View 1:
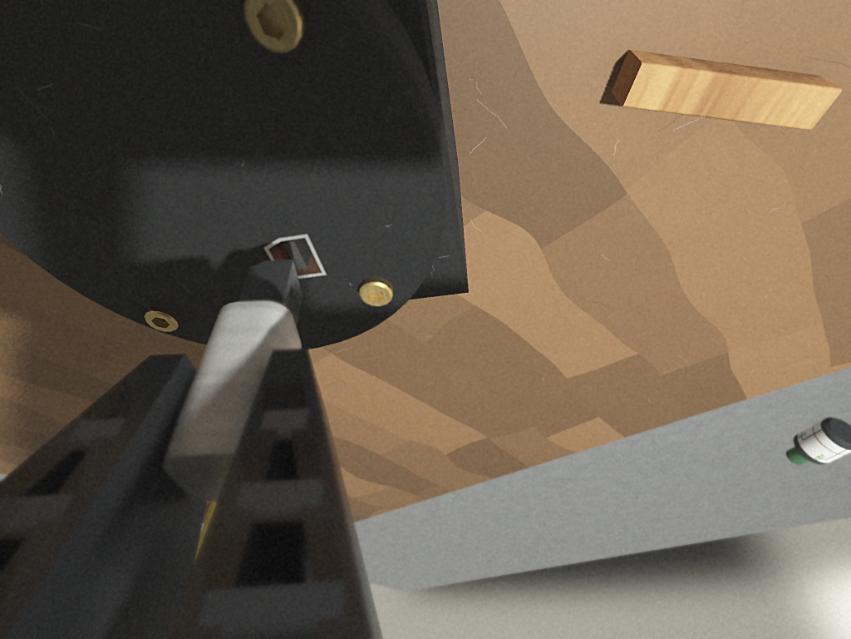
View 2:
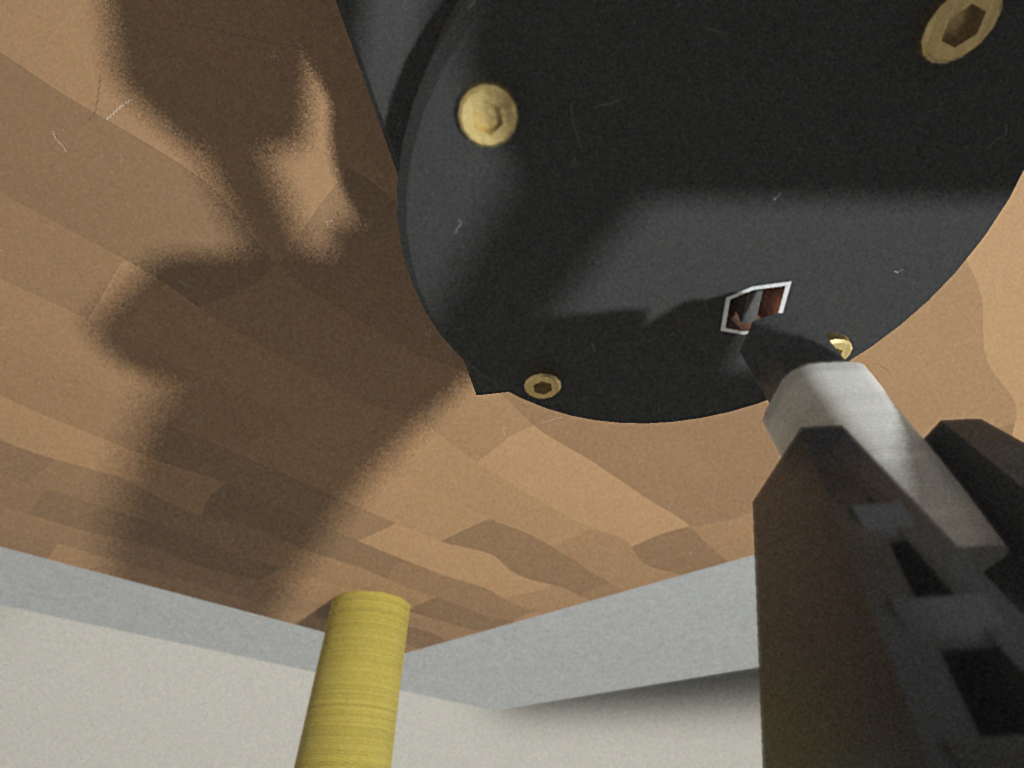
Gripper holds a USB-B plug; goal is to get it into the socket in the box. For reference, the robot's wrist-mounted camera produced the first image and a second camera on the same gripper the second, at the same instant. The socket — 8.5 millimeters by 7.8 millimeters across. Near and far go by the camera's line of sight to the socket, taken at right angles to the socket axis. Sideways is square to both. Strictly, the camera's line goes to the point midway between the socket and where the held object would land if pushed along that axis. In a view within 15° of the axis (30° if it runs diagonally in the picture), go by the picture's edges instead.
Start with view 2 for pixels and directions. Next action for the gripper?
Swing the USB-B plug's tail end 5 deg to the left, pivoting on its tip. Twist it 11 deg anticlockwise, as seen from its tail end. Move the USB-B plug 1 mm to the left and 2 mm away from the viewer. Then guide it straight in.
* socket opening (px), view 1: (294, 258)
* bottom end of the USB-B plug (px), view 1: (276, 278)
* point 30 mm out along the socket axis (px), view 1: (248, 395)
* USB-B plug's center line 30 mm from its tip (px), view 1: (233, 435)
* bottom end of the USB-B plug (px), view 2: (770, 334)
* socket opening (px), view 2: (753, 310)
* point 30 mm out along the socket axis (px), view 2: (830, 475)
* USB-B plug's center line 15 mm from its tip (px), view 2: (821, 413)
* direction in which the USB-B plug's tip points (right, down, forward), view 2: [-0.06, -0.72, 0.69]
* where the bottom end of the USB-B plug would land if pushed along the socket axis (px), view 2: (753, 299)
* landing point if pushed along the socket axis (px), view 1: (287, 248)
